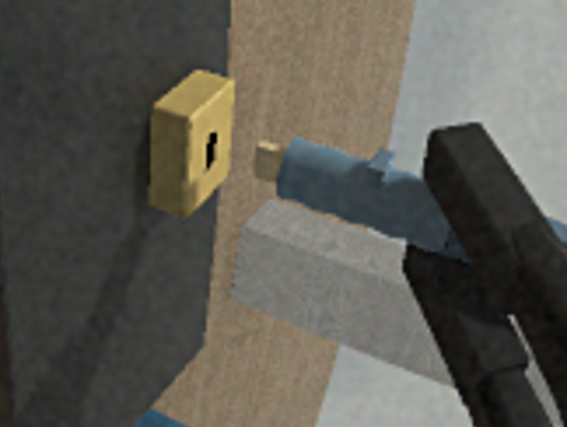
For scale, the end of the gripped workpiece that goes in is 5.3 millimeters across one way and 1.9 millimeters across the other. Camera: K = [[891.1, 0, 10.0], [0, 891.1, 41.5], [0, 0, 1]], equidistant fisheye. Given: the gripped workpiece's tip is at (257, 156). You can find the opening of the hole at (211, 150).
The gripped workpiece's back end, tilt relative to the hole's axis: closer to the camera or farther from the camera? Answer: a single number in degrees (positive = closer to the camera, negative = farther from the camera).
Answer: 0
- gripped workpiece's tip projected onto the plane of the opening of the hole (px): (213, 141)
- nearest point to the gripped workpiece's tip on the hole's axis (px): (254, 165)
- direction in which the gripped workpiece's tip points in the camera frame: [-0.77, -0.25, 0.59]
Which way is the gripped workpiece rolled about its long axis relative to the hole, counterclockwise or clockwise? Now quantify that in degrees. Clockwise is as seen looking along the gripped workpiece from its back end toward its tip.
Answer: Can't tell exactly from this view: somewhere between 17° clockwise and 23° counterclockwise. A closer look or another angle would help.
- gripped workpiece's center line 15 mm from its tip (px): (364, 193)
